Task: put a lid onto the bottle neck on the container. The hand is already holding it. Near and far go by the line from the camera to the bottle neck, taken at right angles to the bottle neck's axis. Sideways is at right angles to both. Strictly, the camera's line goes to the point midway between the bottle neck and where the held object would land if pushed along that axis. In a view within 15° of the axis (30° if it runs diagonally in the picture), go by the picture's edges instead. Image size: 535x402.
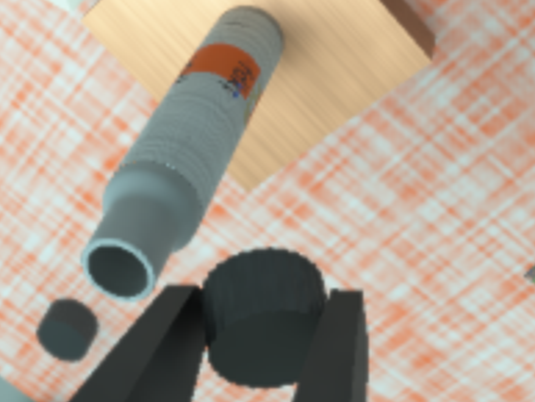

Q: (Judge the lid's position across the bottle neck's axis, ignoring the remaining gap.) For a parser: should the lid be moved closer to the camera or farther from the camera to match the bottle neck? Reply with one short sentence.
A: It should be moved farther from the camera.

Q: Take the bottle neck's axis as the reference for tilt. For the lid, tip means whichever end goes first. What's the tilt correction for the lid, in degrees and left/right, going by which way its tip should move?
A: 22° right

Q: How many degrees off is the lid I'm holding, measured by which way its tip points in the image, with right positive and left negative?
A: -22°

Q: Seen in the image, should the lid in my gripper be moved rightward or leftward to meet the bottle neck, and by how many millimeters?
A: Leftward, 26 mm

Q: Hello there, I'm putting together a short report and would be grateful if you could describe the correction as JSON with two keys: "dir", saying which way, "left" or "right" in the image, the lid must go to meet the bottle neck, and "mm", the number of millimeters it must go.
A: {"dir": "left", "mm": 26}

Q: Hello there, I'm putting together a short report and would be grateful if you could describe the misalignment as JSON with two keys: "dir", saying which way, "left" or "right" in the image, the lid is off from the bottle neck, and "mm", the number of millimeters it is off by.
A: {"dir": "right", "mm": 26}
